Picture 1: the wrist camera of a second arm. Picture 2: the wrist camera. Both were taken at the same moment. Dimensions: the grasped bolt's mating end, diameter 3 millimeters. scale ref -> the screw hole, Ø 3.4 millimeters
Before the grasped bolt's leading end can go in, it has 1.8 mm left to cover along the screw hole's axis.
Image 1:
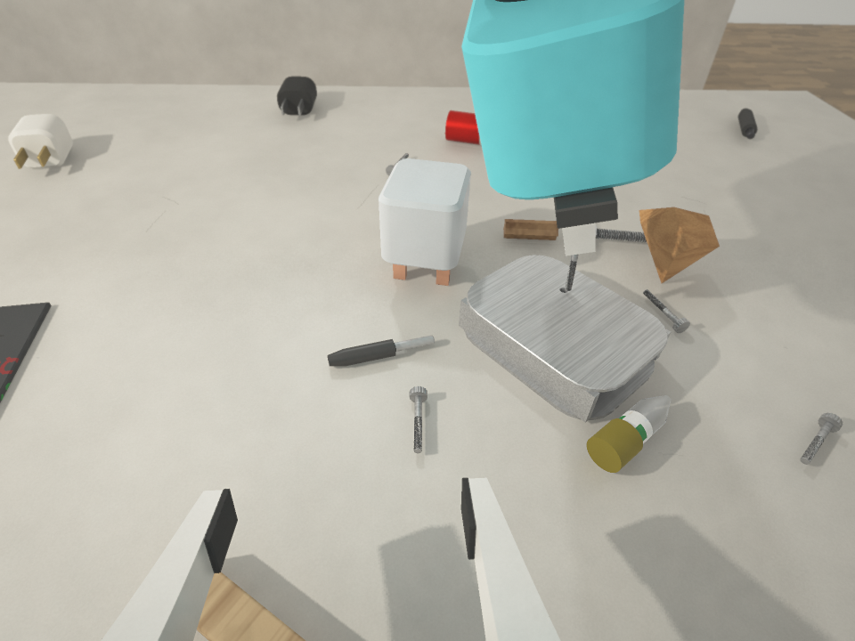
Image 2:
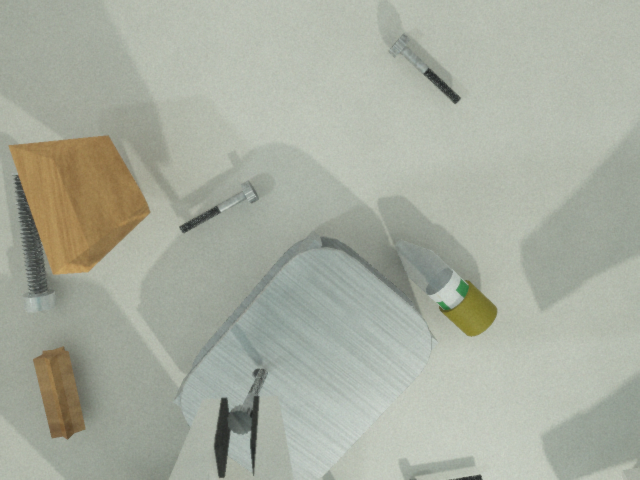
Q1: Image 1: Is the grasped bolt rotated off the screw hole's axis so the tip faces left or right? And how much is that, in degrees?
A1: Right, 3.4 deg
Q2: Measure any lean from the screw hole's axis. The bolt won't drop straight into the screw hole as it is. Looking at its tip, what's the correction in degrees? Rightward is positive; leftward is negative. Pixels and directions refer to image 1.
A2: -3.4°
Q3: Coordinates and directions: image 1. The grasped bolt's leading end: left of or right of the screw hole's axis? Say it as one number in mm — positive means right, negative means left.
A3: +1.7
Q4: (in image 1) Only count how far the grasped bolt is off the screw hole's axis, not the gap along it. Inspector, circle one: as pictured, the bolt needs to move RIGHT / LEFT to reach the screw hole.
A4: Left
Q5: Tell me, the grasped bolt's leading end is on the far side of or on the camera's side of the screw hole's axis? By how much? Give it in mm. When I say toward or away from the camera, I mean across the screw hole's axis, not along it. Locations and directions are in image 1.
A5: Camera's side, 1.5 mm
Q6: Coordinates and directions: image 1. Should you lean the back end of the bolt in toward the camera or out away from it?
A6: toward
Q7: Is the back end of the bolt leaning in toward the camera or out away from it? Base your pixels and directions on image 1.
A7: away
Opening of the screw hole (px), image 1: (563, 289)
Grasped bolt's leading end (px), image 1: (568, 289)
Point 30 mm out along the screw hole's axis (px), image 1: (578, 232)
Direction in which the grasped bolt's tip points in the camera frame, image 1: [-0.02, 0.84, 0.54]
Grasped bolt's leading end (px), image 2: (263, 372)
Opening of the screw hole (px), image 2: (258, 373)
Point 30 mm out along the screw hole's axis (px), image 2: (250, 428)
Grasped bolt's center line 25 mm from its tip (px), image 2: (242, 418)
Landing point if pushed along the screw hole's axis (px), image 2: (263, 369)
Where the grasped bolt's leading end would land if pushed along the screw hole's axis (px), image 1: (567, 292)
